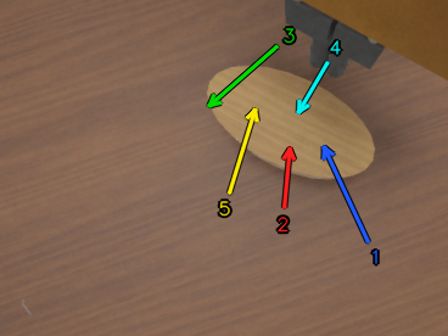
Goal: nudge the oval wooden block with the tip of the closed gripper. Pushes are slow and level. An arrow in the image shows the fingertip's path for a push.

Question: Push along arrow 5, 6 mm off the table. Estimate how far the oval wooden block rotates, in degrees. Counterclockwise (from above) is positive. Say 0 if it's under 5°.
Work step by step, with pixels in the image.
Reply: The push goes from (229, 192) to (255, 109).
In the image, it goes mostly up.
The center of mass is at (290, 125).
The push's line passes left of the center of mass.
Pushing up, left of the center of mass, turns it clockwise.
Answer: -31
